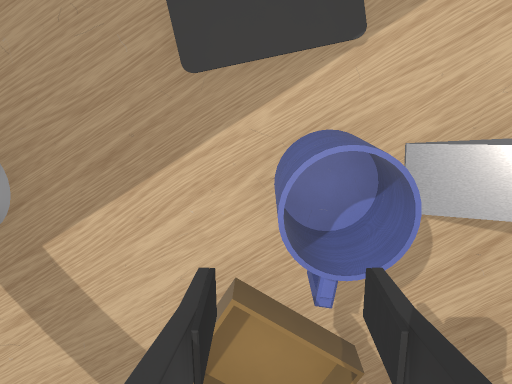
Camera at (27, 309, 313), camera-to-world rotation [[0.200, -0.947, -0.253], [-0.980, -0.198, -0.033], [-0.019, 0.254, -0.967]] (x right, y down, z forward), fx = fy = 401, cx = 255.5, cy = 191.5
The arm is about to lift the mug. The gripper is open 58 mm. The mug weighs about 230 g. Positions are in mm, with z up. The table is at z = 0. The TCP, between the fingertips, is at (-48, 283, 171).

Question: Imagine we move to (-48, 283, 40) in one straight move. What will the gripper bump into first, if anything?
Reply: Nothing
